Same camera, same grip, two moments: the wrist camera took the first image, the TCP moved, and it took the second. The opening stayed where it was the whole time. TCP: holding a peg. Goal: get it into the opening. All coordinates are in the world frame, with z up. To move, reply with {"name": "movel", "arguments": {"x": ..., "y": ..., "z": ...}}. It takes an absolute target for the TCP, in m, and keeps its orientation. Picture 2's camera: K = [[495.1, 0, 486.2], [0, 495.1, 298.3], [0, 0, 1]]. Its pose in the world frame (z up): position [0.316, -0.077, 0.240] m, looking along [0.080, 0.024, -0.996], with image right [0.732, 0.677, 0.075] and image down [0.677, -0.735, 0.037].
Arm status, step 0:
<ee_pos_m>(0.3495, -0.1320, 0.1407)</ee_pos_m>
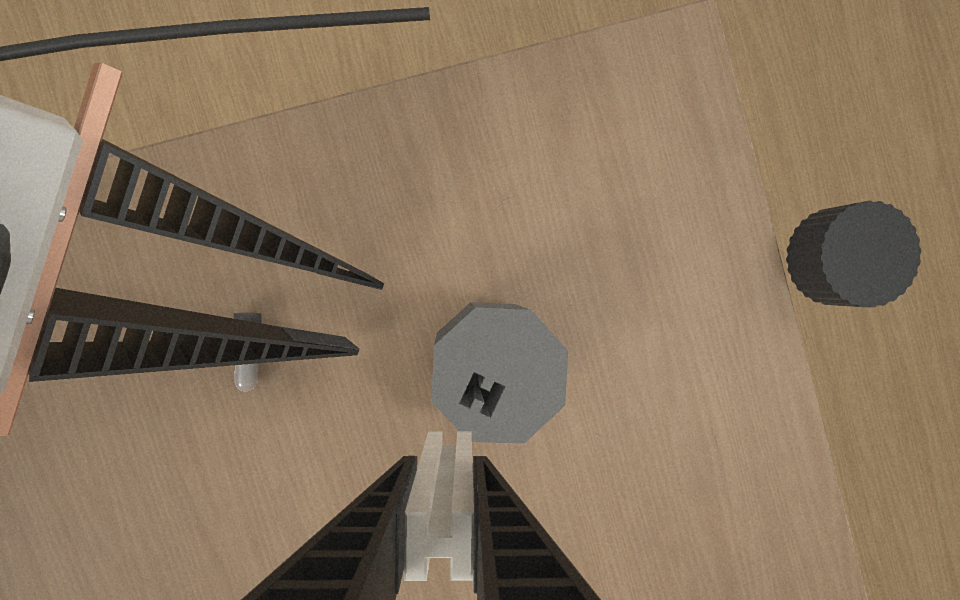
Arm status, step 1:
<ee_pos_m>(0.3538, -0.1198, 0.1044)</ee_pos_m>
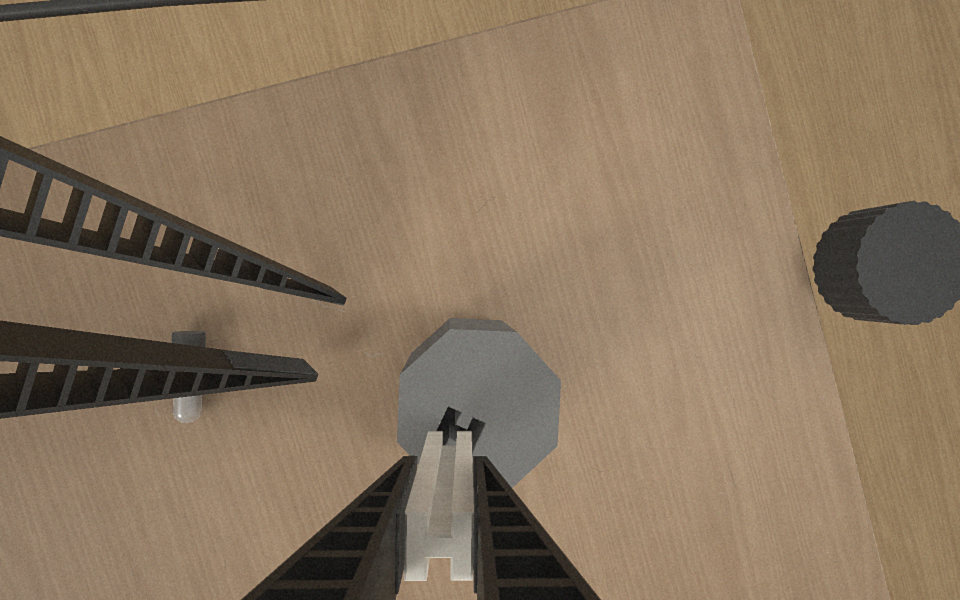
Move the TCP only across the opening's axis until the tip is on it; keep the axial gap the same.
{"name": "movel", "arguments": {"x": 0.3538, "y": -0.1151, "z": 0.1044}}
